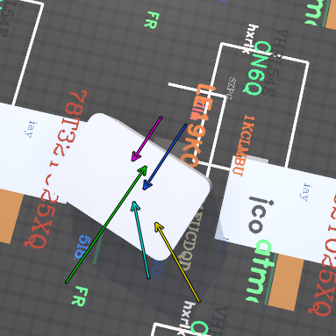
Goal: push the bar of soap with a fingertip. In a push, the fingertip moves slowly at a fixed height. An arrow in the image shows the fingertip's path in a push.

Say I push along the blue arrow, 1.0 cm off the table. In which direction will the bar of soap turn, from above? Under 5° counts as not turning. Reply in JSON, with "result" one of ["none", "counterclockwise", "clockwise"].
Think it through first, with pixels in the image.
The push goes from (185, 124) to (144, 188).
In the image, it goes mostly down.
The center of mass is at (134, 184).
The push's line passes right of the center of mass.
Pushing down, right of the center of mass, turns it clockwise.
Answer: {"result": "clockwise"}
